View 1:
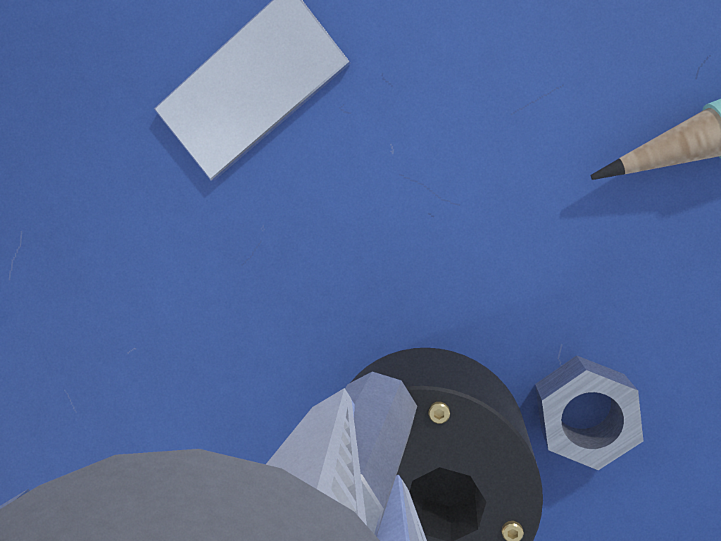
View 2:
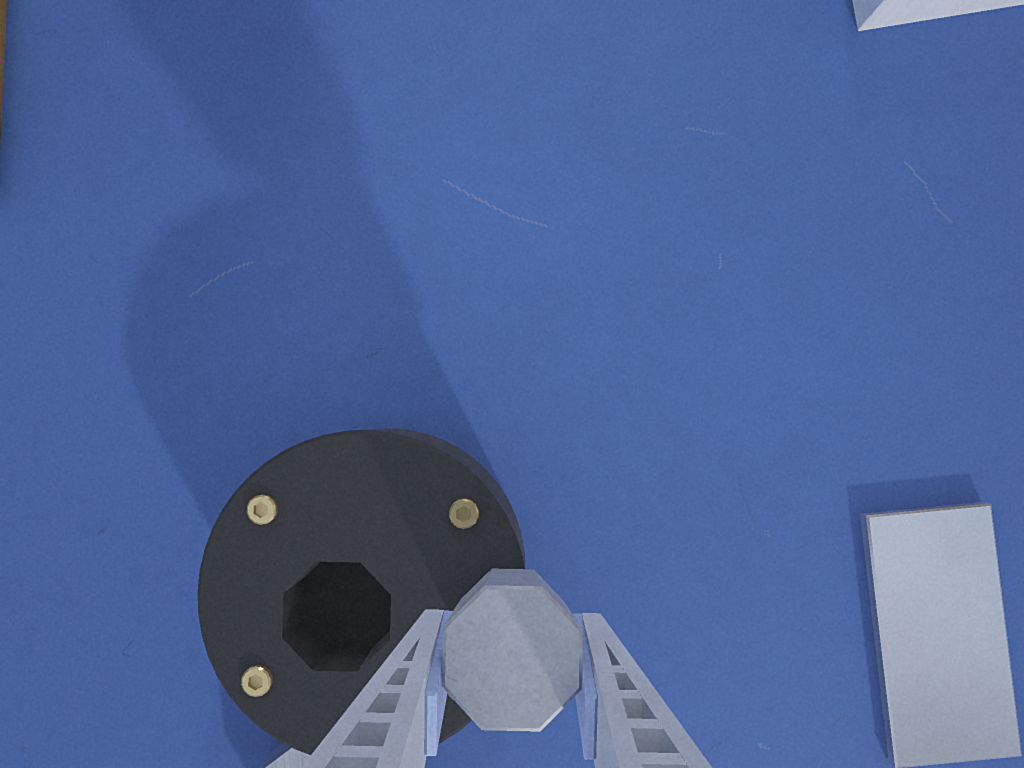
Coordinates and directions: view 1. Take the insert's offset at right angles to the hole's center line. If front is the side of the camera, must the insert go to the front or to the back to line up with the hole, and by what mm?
To the back, 32 mm.
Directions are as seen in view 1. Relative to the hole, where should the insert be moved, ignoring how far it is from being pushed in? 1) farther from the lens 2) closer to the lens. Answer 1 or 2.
1
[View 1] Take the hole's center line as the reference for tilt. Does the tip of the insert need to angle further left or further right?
Further left
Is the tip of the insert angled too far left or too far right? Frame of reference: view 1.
Too far right
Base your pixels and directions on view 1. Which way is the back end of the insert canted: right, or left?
It's canted left.
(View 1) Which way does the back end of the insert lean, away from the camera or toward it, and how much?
Away from the camera, 4 degrees.
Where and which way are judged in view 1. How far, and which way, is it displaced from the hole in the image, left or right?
24 mm left
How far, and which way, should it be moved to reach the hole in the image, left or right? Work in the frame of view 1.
24 mm right
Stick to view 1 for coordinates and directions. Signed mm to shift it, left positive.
-24 mm
